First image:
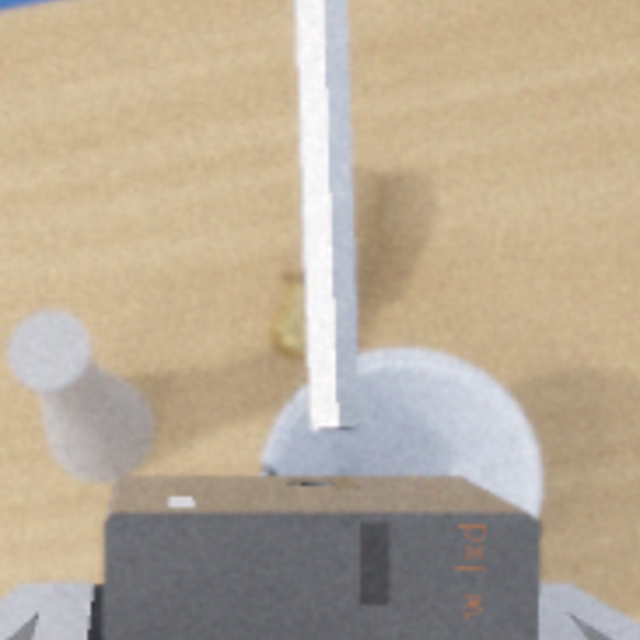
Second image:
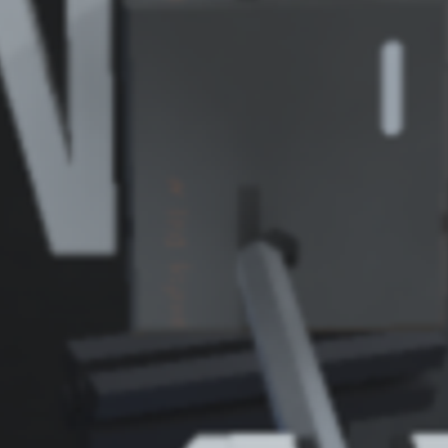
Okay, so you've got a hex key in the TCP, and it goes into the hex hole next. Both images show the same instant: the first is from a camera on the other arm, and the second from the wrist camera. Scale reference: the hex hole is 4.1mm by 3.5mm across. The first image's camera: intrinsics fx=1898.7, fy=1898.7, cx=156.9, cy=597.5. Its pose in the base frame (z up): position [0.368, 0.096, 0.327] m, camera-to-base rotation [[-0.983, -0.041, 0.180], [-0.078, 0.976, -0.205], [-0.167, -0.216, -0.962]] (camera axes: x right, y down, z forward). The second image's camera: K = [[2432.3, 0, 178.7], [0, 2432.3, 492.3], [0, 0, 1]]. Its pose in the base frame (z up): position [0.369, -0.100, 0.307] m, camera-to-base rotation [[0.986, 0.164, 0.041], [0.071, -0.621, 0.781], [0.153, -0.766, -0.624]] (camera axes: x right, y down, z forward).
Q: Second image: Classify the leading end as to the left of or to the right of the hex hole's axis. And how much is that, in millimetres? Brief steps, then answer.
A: Leading end at (258, 262), hex hole at (275, 252)
Gap along the axis ≈ 3.6 mm
Pushed straight in, it lands at (256, 252)
Its miss has a component of 19.4 px to the left
Scale that way ≈ 12.76 px/mm
Offset = 19.4 / 12.76 = 1.5 mm
Answer: 1.5 mm left

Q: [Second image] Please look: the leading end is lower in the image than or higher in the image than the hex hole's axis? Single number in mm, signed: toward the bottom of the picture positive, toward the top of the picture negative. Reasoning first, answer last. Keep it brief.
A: Leading end at (258, 262), hex hole at (275, 252)
Gap along the axis ≈ 3.6 mm
Pushed straight in, it lands at (256, 252)
Its miss has a component of 0.1 px toward the top of the picture
Scale that way ≈ 12.52 px/mm
Offset = 0.1 / 12.52 = 0.0 mm
Answer: 0.0

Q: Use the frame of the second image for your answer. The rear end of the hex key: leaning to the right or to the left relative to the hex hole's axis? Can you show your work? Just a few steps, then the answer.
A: Leading end at (258, 262)
30 mm back along its center line: (293, 380)
If it were straight, that would be at (273, 363)
The difference has a component of 20.4 px to the right
At about 15.31 px/mm, that's 20.4 / 15.31 = 1.3 mm
Its rear end leans asin(1.3 / 30) = 2° that way, so its leading end points to the left
Answer: right

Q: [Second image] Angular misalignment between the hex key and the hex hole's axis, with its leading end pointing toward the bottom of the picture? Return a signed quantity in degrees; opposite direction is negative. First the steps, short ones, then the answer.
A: Leading end at (258, 262)
30 mm back along its center line: (293, 380)
If it were straight, that would be at (273, 363)
The difference has a component of 17.3 px toward the bottom of the picture
At about 14.79 px/mm, that's 17.3 / 14.79 = 1.2 mm
Its rear end leans asin(1.2 / 30) = 2° that way, so its leading end points toward the top of the picture
Answer: -2
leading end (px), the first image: (335, 429)
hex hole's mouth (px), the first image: (311, 483)
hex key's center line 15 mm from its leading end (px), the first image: (327, 202)
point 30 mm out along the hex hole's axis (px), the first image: (317, 23)
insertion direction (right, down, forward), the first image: [0.00, 0.99, 0.15]
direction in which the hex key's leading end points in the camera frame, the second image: [-0.05, -0.35, 0.94]
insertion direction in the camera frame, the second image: [0.00, -0.31, 0.95]
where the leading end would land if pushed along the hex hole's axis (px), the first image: (334, 483)

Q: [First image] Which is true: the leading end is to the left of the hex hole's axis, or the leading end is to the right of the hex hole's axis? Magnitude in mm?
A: 1.5 mm right

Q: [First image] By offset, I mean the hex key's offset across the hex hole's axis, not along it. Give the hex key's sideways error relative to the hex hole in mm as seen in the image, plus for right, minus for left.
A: +1.5 mm
